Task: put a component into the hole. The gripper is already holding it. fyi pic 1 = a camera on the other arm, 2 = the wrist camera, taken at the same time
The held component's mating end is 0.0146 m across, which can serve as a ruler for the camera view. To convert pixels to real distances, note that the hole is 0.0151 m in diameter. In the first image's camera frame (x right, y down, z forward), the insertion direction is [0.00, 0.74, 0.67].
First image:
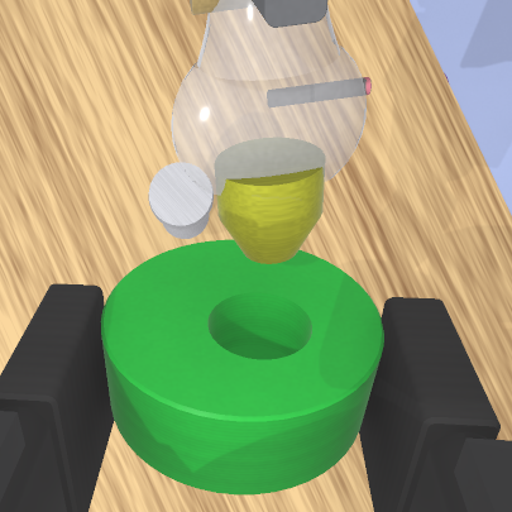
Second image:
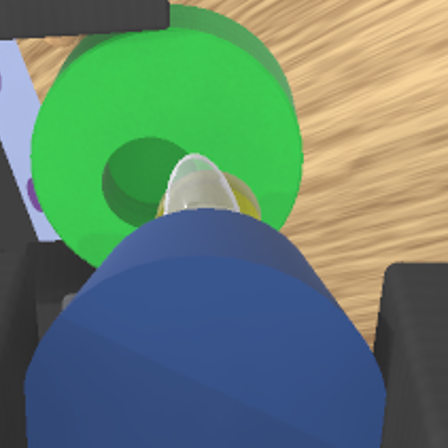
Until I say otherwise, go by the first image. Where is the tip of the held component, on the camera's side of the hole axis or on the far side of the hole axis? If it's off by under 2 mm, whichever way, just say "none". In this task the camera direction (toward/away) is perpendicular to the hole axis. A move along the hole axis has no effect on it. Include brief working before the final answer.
The first image: tip at (270, 248), hole at (259, 324)
The second image: tip at (209, 207), hole at (150, 184)
Let g be the gap along the axis, d the offset away from the first image's camera, and s the offset to the right in the first image
s ≈ 0.5 mm
In the first image it looks 11.2 mm out along the axis: 0.77 g + 0.64 d = 11.2
In the second image it looks 9.0 mm across the axis (right is positive): 0.99 d + 0.14 s = 9.0
Solving: g = 7.0 mm, d = 9.0 mm
Answer: far side

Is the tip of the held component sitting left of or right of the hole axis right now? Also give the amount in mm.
0.5 mm right
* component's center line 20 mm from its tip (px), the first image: (268, 112)
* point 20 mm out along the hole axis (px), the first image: (272, 198)
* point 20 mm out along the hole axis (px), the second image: (141, 238)
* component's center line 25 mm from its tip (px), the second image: (206, 265)
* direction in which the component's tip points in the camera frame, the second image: [0.11, -0.40, 0.91]
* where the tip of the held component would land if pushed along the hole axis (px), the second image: (209, 189)
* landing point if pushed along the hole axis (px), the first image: (266, 287)

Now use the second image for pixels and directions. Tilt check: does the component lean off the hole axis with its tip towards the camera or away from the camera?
away

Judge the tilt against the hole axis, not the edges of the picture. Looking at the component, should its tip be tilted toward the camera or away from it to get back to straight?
toward
